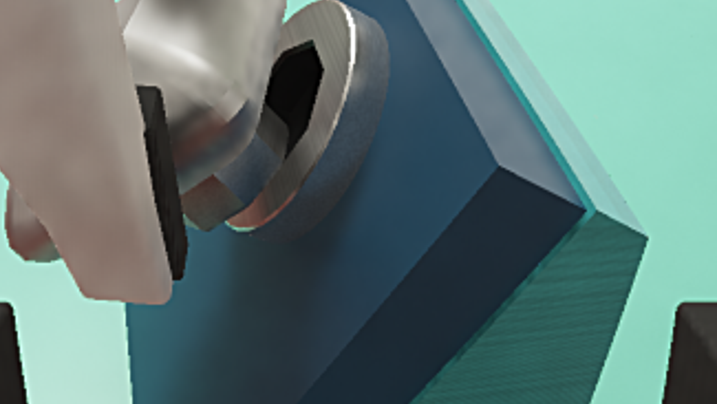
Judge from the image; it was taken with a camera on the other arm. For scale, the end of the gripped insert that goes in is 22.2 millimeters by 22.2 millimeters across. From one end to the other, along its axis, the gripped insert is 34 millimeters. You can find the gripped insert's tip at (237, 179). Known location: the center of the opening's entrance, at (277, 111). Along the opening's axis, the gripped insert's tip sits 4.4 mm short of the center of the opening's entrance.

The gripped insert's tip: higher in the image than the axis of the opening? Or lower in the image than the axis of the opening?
Lower

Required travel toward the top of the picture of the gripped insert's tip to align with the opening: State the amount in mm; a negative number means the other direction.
13.2

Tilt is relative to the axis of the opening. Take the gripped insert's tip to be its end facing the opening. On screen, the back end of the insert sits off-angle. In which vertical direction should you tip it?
Down

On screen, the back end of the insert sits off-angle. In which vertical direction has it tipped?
Up

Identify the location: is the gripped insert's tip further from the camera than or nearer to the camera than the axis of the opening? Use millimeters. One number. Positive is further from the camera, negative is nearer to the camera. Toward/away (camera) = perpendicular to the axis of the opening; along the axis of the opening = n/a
-5.9

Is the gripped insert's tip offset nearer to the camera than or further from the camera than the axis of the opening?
Nearer

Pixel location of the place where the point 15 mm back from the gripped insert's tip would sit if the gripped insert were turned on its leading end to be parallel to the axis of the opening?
(157, 147)
